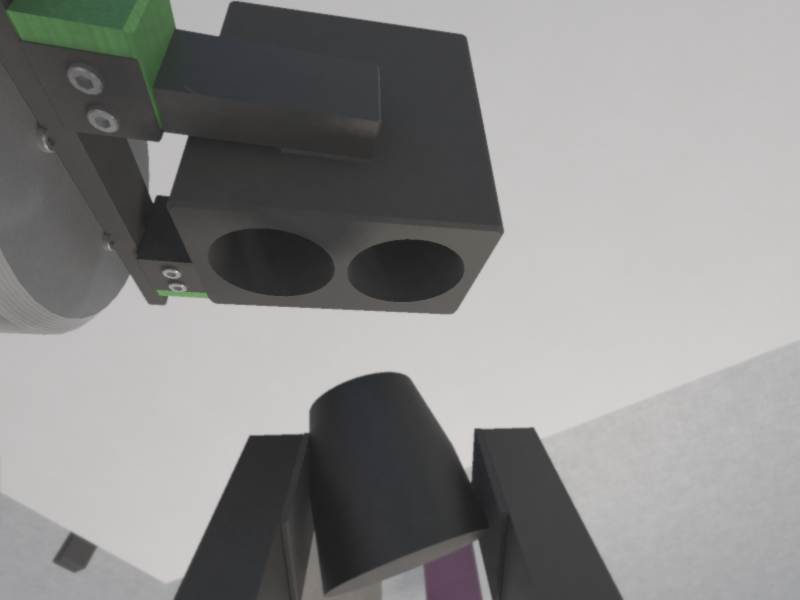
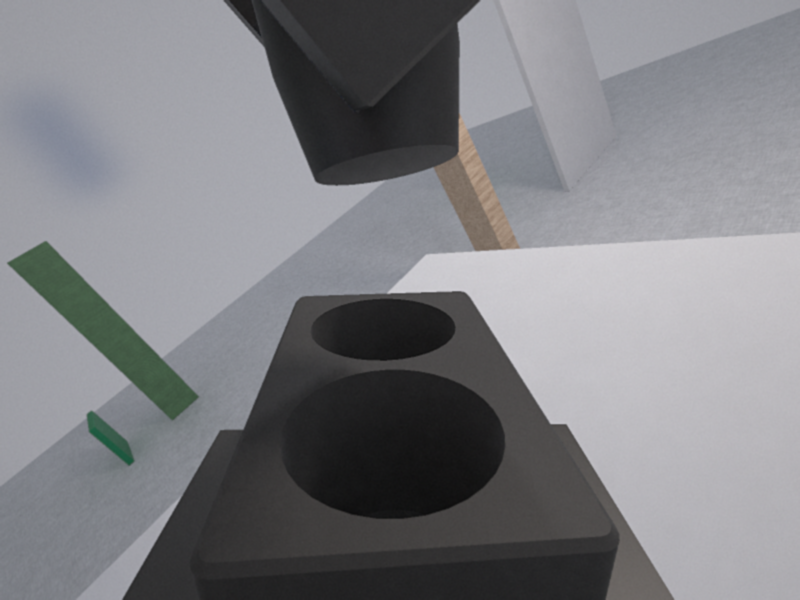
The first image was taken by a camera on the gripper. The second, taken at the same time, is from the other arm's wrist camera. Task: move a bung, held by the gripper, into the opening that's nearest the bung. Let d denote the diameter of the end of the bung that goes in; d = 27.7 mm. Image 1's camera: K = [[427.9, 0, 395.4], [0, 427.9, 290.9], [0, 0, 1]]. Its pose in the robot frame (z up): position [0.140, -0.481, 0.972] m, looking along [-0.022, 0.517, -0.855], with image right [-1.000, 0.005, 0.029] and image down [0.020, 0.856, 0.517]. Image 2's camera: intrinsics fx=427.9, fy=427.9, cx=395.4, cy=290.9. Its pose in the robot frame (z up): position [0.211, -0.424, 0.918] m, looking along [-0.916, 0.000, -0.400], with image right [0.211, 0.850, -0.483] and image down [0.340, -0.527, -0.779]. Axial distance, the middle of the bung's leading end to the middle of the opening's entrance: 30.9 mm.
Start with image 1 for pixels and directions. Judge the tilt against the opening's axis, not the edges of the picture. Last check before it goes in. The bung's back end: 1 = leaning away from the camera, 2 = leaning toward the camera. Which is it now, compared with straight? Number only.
2

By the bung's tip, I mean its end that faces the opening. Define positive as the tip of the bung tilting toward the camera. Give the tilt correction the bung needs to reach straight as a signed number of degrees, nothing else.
8

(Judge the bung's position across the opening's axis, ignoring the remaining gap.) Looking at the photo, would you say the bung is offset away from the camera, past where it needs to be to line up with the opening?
No
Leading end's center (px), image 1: x=362, y=400
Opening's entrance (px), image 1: x=405, y=274
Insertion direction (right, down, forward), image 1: [-0.03, -0.87, 0.50]
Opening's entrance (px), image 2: x=383, y=324
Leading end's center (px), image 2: x=386, y=167
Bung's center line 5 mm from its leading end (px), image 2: x=380, y=134
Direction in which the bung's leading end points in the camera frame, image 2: [0.19, 0.98, 0.09]
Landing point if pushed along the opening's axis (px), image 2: x=389, y=349
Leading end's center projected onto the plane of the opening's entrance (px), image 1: x=363, y=273
